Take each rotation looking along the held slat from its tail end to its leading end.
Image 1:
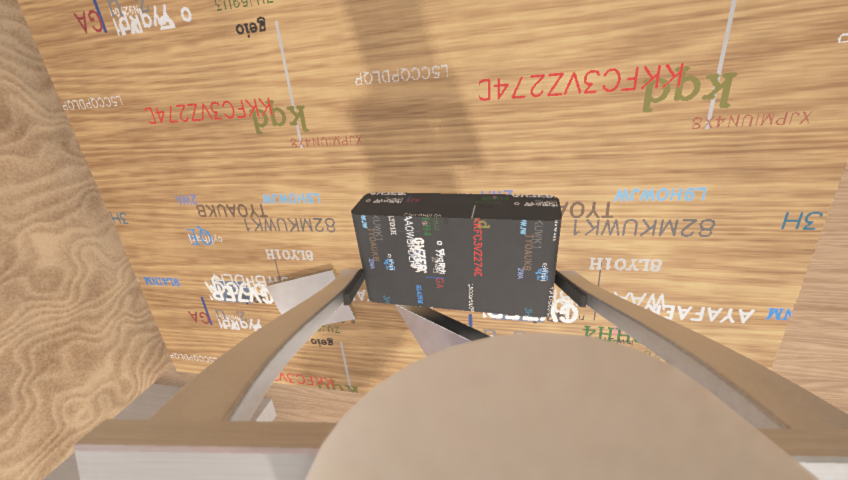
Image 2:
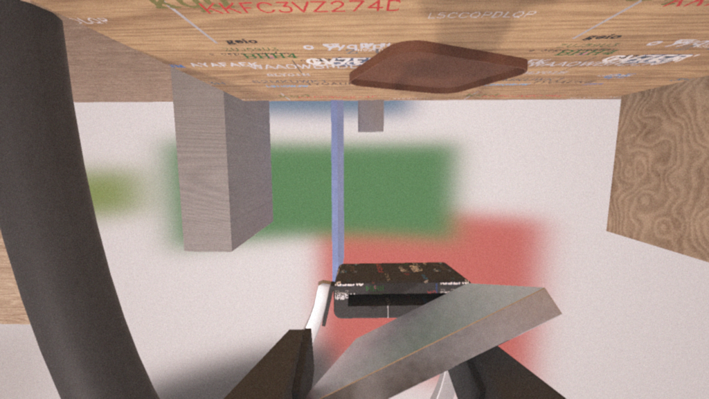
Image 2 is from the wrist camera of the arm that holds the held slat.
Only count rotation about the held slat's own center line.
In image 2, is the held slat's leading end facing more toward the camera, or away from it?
Away
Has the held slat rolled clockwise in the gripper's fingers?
No
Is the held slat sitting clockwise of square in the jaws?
No
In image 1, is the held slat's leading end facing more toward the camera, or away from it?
Toward
